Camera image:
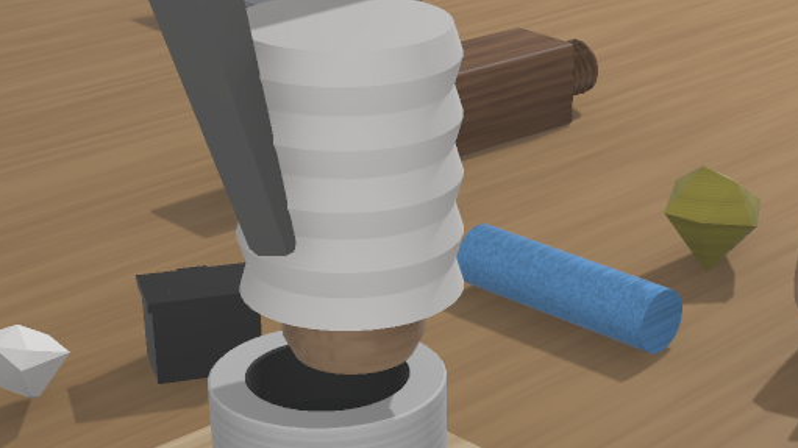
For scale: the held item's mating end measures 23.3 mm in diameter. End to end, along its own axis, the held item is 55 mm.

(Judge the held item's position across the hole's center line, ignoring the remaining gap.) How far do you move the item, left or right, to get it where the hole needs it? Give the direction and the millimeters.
4.6 mm left

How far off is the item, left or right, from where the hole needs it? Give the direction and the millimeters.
4.6 mm right

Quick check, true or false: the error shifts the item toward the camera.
True

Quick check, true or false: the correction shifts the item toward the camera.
False

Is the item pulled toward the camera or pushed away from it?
pulled
